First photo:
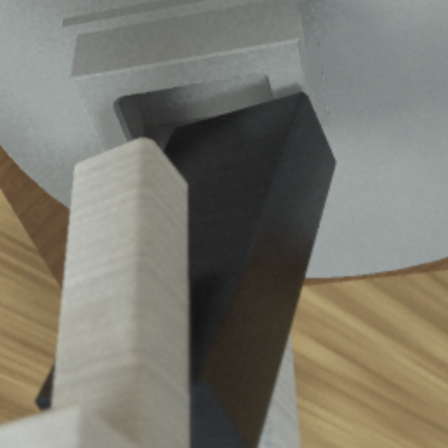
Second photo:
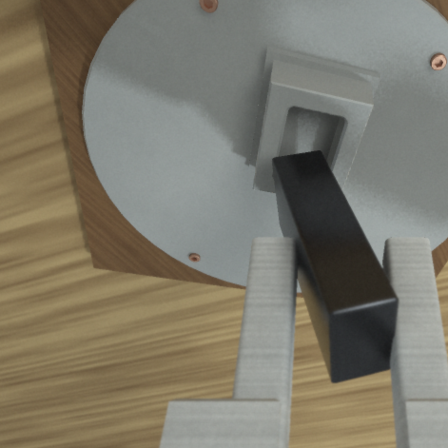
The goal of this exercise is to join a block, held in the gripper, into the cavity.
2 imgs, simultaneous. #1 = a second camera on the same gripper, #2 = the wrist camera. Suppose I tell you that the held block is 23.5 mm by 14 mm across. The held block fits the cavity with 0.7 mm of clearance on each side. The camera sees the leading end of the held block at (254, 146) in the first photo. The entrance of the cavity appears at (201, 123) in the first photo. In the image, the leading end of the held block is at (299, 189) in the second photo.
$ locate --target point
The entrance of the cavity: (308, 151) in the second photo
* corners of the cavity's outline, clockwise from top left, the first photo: (115, 100), (267, 75), (282, 145), (141, 166)
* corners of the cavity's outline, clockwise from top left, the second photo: (289, 107), (346, 119), (324, 189), (273, 179)
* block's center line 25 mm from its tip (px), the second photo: (321, 243)
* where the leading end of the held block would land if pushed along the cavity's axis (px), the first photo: (253, 117)
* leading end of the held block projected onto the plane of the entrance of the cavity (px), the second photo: (300, 174)
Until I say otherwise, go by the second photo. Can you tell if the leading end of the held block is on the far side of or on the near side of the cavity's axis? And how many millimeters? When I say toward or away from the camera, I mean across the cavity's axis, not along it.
8.6 mm to the far side
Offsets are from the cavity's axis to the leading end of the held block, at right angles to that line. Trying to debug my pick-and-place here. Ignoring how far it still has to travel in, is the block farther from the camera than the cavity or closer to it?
Farther
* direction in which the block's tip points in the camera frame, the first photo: [0.28, -0.68, 0.68]
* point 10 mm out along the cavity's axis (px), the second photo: (307, 174)
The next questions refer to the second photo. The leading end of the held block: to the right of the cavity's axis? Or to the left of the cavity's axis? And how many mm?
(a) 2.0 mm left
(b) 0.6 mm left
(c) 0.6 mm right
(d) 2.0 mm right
a
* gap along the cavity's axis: 6.5 mm
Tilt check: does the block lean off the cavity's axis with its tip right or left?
left
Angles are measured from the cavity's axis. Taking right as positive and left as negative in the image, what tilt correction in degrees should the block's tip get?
14°
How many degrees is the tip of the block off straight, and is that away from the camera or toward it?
9°, away from the camera
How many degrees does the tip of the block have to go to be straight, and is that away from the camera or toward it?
9°, toward the camera
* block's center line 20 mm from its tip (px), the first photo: (223, 224)
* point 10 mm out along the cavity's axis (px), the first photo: (199, 167)
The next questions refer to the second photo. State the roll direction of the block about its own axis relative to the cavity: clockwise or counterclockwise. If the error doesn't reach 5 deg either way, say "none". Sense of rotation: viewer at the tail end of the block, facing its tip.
counterclockwise
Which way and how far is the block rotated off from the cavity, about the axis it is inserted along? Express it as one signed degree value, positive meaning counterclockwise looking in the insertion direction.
+15°
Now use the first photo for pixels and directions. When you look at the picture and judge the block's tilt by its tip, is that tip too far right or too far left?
The tip is too far right.
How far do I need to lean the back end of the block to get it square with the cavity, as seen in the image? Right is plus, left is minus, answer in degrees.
14°
